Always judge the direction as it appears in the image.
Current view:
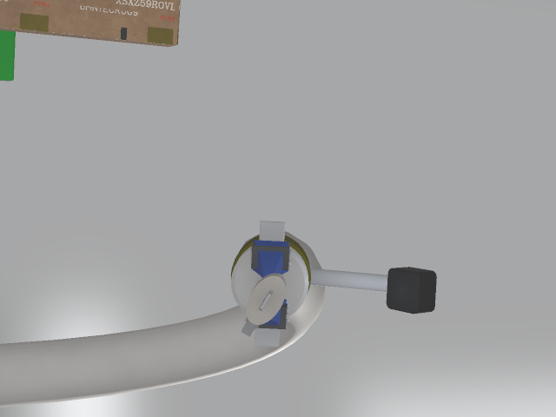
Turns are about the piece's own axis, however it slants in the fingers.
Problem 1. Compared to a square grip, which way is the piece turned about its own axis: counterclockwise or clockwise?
clockwise
